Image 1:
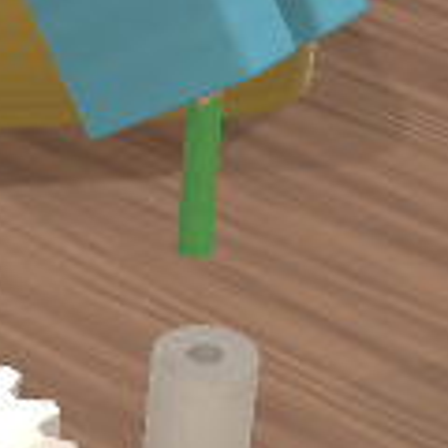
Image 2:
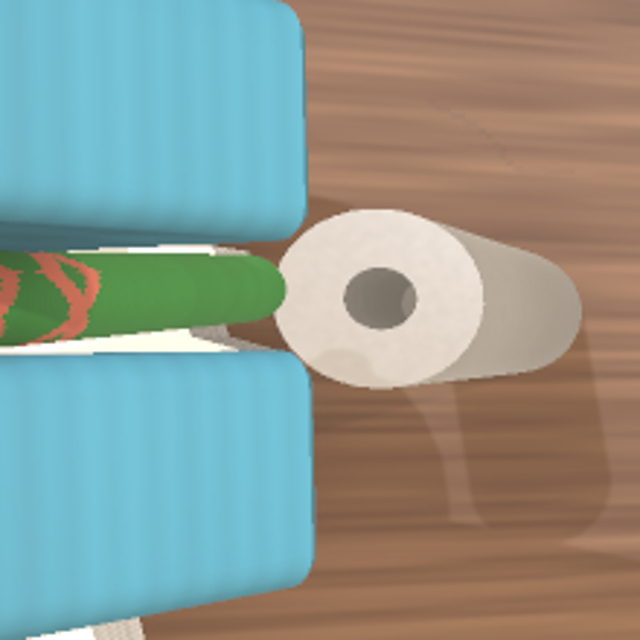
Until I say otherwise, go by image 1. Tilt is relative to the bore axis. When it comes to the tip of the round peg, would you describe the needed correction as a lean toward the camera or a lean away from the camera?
Toward
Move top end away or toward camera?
away
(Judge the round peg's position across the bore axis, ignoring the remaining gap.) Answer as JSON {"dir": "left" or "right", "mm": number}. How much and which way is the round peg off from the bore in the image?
{"dir": "left", "mm": 3}
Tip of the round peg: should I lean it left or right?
Left.
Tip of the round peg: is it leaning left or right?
Right.
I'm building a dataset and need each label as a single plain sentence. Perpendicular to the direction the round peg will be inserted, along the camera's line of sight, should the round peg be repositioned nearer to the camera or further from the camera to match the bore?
It should be repositioned nearer to the camera.
